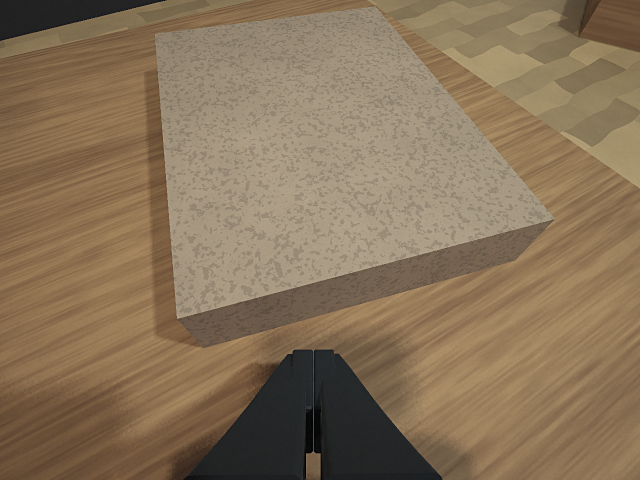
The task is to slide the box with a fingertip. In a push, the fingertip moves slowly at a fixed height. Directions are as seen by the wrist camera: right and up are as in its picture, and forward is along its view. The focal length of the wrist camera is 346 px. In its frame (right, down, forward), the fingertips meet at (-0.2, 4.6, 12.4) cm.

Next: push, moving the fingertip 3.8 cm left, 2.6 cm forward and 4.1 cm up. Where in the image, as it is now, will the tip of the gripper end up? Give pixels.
(228, 252)

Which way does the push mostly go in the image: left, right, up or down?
up

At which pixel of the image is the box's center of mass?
(312, 132)

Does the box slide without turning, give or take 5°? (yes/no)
no
